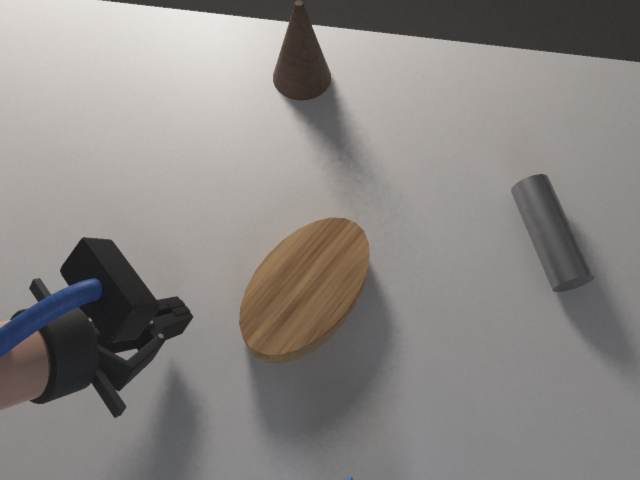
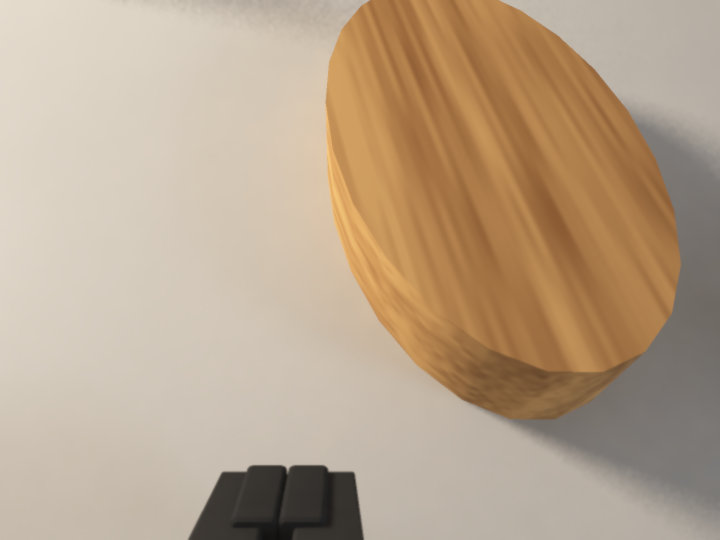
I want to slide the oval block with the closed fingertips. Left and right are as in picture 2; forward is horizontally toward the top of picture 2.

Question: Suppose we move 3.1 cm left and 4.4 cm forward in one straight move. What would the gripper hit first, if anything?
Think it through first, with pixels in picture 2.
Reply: Path of the gripper's tip: (288, 526) to (165, 316)
Height above the table: 2.6 cm to 2.6 cm
Nothing is in the way.
Answer: Nothing

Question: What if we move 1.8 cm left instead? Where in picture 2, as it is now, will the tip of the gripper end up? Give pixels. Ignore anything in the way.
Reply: (190, 526)

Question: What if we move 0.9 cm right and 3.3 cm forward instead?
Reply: (339, 365)
